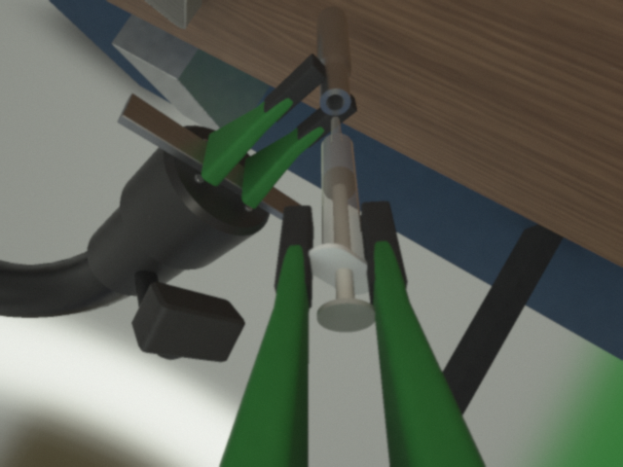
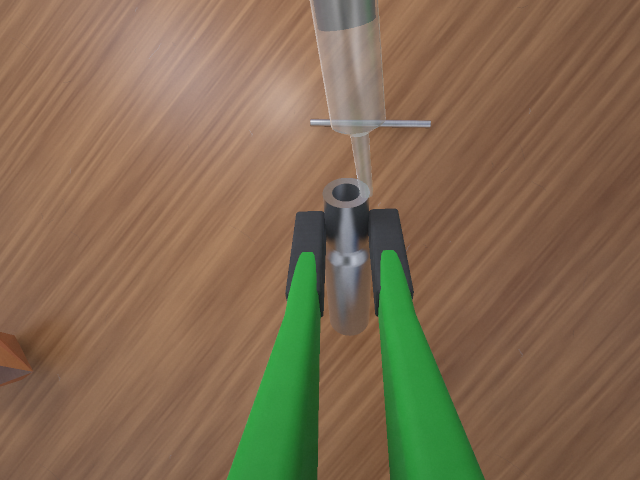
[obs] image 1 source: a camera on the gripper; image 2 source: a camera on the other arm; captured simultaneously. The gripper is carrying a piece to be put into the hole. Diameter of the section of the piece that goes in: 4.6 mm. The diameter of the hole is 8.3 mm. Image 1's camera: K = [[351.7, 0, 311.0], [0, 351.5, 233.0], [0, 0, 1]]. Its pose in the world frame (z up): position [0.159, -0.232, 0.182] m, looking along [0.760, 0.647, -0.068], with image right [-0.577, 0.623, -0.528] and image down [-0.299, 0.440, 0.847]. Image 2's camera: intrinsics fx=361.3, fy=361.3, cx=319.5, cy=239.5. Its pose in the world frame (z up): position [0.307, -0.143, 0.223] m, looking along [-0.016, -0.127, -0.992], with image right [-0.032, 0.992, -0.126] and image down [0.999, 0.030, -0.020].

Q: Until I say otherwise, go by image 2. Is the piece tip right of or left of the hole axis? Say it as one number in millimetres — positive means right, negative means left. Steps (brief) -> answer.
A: Leading end at [366, 194], hole at [346, 192]
Gap along the axis ≈ 2.9 mm
Pushed straight in, it lands at [366, 201]
Its miss has a component of 20.3 px right
Scale that way ≈ 3.44 px/mm
Offset = 20.3 / 3.44 = 5.9 mm
Answer: +5.9

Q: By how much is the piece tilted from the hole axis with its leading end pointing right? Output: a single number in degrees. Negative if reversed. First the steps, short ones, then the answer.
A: Leading end at [366, 194]
30 mm back along its center line: [353, 85]
If it were straight, that would be at [369, 89]
The difference has a component of 15.5 px left
At about 4.5 px/mm, that's 15.5 / 4.5 = 3.4 mm
Its back end leans asin(3.4 / 30) = 7° that way, so its leading end points right
Answer: +7

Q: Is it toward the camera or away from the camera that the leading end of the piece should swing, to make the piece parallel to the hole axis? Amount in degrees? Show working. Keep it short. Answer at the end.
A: Leading end at [366, 194]
30 mm back along its center line: [353, 85]
If it were straight, that would be at [369, 89]
The difference has a component of 5.5 px away from the camera
At about 2.01 px/mm, that's 5.5 / 2.01 = 2.7 mm
Its back end leans asin(2.7 / 30) = 5° that way, so its leading end points toward the camera
Answer: Away, 5°

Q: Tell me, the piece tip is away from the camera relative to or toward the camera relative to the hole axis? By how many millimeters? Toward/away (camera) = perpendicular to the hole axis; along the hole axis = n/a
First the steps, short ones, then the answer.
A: Image 2: leading end at [366, 194], hole at [346, 192]
Image 1: leading end at [335, 120], hole at [335, 102]
Let g be the gap along the axis, d the offset away from image 2's camera, and s the offset to the right in image 2
s ≈ 5.9 mm
In image 2 it looks -0.7 mm out along the axis: 0.77 g + 0.64 d - 0.02 s = -0.7
In image 1 it looks 7.7 mm out along the axis: 0.59 g - 0.47 d + 0.66 s = 7.7
Solving: g = 2.9 mm, d = -4.4 mm
Answer: Toward, 4.4 mm

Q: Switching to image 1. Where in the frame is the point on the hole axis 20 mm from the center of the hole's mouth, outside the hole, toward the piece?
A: [336, 132]

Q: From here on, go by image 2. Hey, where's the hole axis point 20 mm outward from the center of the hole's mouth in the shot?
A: [344, 131]

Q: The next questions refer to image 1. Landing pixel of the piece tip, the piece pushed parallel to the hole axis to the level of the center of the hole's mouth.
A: [335, 116]
